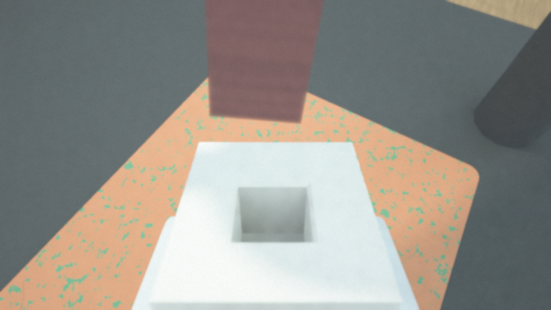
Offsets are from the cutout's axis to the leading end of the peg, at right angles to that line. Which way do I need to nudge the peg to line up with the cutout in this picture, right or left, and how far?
Right, 2.7 mm
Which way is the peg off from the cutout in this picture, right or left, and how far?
Left, 2.7 mm
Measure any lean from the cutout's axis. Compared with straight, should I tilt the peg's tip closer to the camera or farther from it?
Closer to the camera.
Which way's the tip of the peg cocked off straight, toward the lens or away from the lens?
Away
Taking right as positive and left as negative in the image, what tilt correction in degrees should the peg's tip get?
5°
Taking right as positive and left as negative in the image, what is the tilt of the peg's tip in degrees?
-5°
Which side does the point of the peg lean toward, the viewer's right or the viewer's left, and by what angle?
The viewer's left, 5°
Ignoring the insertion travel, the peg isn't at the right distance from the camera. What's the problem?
It's too far from the camera.
